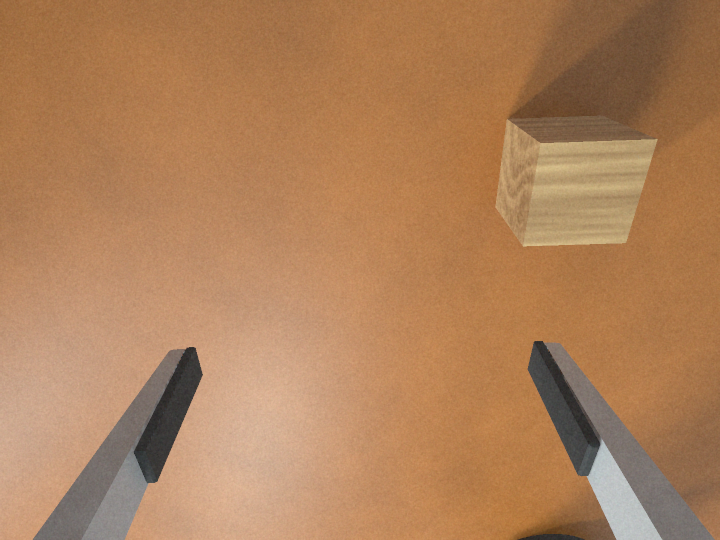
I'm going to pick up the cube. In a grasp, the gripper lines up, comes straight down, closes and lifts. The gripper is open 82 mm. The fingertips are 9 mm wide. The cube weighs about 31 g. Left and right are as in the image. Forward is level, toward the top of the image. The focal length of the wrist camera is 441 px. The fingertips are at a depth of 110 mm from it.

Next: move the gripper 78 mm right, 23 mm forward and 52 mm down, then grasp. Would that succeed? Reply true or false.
false
